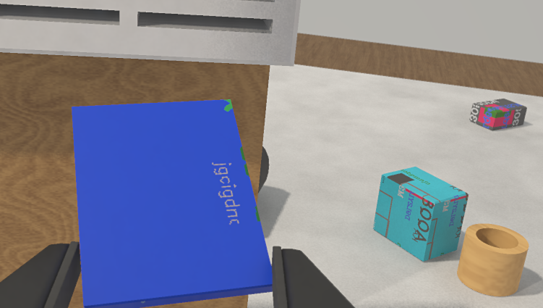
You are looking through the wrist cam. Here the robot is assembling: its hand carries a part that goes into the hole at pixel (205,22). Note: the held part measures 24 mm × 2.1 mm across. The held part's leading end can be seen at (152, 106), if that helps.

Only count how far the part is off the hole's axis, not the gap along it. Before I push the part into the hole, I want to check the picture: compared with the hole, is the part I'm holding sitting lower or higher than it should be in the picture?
lower
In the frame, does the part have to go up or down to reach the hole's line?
It has to go up in the frame.
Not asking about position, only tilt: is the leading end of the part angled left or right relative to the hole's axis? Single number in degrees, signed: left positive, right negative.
+6
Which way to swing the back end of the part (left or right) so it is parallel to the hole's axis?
Left
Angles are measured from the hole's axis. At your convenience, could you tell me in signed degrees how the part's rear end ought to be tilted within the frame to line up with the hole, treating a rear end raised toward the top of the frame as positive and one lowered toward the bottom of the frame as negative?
+30°
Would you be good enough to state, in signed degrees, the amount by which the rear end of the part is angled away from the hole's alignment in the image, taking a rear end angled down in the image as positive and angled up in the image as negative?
+30°
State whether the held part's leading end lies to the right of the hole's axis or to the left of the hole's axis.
Left
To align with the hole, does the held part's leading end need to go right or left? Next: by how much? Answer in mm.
9.6 mm right
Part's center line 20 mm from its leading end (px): (169, 218)
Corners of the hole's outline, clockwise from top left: (137, 11), (273, 19), (271, 33), (137, 26)
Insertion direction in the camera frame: [-0.12, -0.37, 0.92]
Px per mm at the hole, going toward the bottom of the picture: 5.4
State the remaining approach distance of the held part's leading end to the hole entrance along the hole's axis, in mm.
Hard to tell when looking along the axis: probably 18 to 31 mm. A look from the side would help.
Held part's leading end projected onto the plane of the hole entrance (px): (154, 64)
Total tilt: 31 deg
